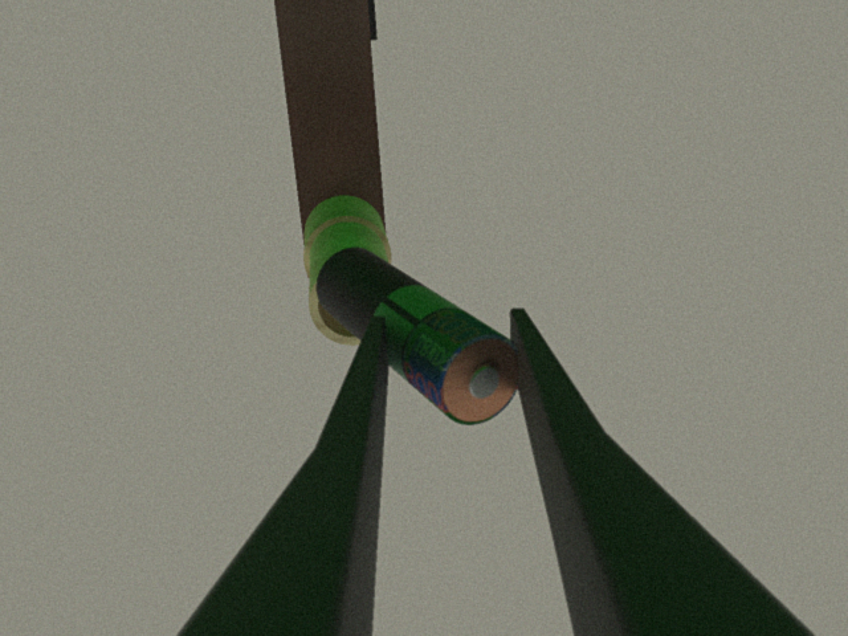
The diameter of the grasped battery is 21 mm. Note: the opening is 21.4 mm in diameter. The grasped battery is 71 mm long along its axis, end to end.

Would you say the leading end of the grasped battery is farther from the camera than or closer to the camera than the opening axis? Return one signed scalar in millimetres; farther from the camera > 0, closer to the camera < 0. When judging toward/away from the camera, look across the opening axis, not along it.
-11
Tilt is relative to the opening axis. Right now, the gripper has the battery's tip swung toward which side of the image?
Left
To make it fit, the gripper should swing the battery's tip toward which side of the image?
Right
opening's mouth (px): [354, 304]
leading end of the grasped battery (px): [350, 282]
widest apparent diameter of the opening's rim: 72 px
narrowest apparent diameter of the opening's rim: 66 px
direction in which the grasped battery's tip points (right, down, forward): [-0.47, -0.33, 0.82]
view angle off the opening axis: 21°
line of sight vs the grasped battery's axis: 29°
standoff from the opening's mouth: 10 mm
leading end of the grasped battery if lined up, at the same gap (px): [355, 317]
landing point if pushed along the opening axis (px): [349, 271]
